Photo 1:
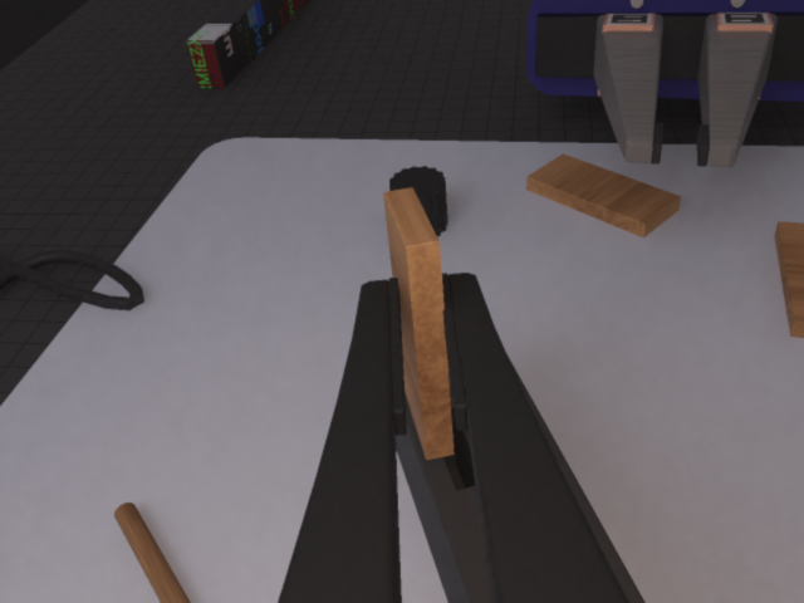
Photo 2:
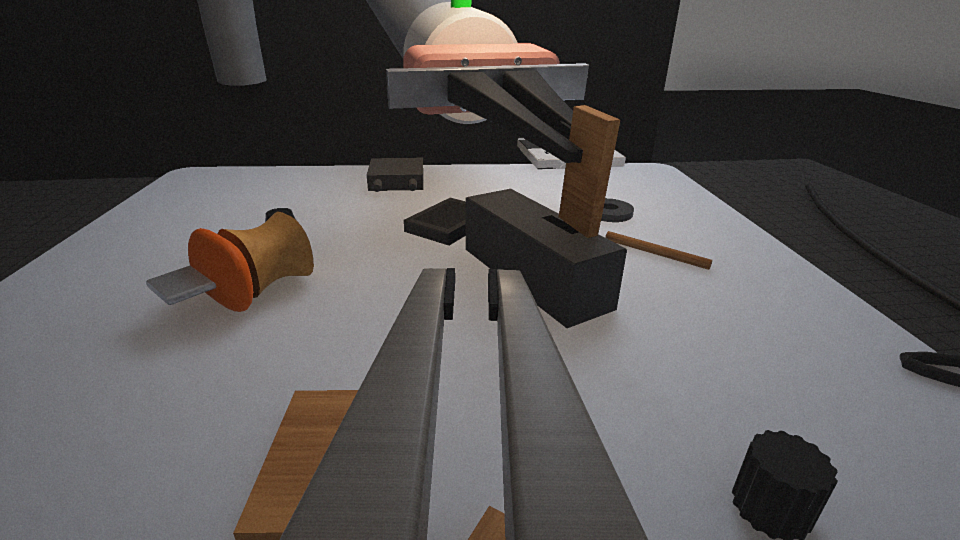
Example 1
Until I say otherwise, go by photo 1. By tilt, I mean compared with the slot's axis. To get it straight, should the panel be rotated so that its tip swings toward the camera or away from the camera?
Away from the camera

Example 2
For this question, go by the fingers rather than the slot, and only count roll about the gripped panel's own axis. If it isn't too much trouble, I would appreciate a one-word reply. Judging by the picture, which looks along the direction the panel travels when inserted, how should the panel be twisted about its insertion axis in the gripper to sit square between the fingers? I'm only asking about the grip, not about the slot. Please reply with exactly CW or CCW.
CW

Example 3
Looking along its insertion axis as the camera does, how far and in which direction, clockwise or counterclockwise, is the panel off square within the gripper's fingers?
It's 10° counterclockwise off square in the fingers.

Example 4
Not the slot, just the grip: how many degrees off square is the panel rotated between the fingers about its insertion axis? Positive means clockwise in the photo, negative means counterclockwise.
-10°

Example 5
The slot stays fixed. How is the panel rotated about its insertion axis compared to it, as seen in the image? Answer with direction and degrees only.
clockwise 3 degrees

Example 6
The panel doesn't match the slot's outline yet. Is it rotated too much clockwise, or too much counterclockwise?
It's rotated too much clockwise.

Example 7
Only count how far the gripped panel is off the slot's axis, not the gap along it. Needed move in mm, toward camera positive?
6.3 mm

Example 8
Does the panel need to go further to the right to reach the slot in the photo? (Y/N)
Y

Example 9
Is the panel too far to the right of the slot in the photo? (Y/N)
N
